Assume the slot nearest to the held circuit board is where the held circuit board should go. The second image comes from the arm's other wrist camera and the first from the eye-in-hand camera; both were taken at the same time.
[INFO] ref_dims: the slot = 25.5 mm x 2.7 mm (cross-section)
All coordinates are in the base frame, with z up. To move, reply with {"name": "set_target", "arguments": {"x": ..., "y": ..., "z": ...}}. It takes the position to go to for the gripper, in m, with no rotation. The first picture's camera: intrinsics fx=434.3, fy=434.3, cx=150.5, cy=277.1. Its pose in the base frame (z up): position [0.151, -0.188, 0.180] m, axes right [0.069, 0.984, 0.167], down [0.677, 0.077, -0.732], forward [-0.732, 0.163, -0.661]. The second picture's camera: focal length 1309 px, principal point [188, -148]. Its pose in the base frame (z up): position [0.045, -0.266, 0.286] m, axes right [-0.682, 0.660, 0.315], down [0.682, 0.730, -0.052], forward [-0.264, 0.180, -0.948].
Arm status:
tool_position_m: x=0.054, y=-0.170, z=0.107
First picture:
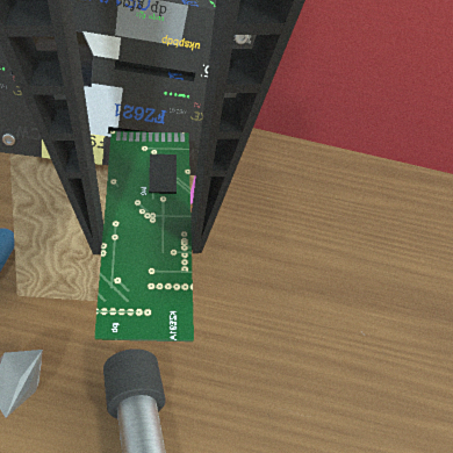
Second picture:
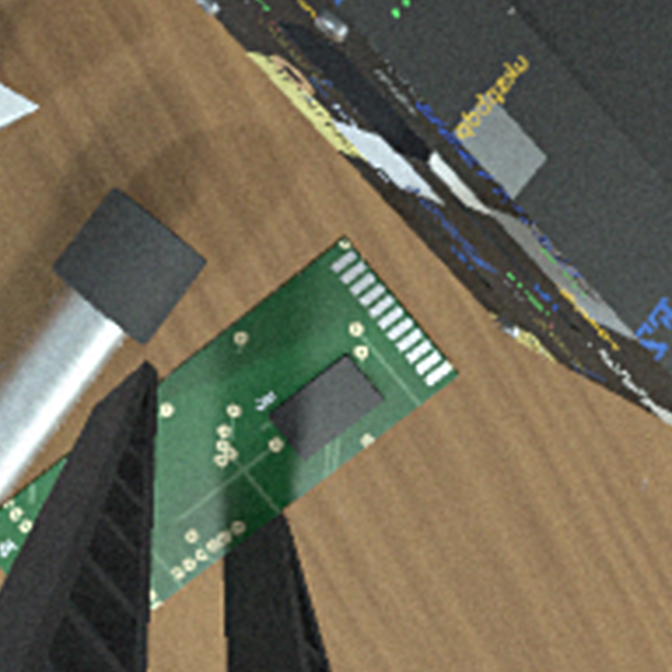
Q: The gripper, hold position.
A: {"name": "set_target", "arguments": {"x": 0.054, "y": -0.170, "z": 0.107}}
